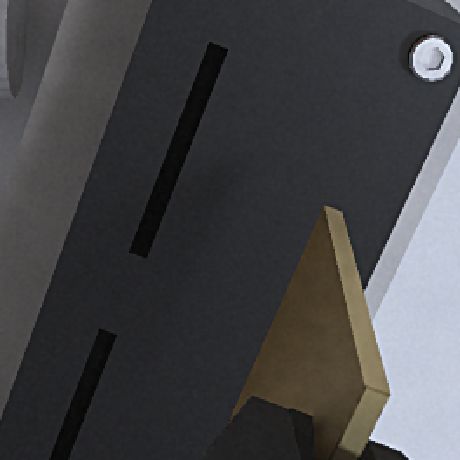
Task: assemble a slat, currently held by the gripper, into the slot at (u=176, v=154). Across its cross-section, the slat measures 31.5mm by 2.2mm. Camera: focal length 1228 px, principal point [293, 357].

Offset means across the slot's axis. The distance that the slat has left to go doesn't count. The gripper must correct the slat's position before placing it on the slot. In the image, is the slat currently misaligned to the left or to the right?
To the right
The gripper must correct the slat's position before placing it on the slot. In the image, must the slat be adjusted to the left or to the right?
To the left
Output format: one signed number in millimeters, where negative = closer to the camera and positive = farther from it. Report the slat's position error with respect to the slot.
11
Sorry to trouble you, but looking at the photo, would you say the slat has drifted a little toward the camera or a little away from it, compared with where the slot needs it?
away
